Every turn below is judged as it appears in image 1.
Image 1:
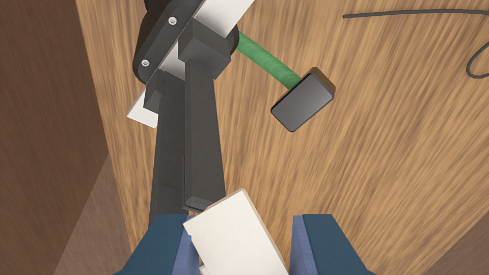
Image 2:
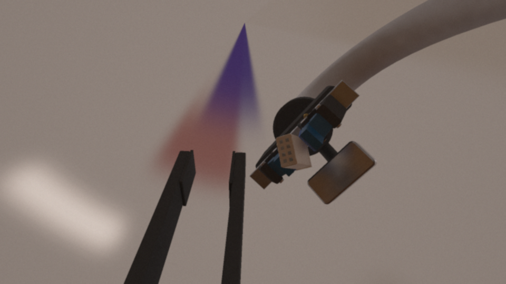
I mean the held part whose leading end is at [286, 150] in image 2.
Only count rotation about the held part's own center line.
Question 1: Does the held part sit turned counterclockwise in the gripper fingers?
yes
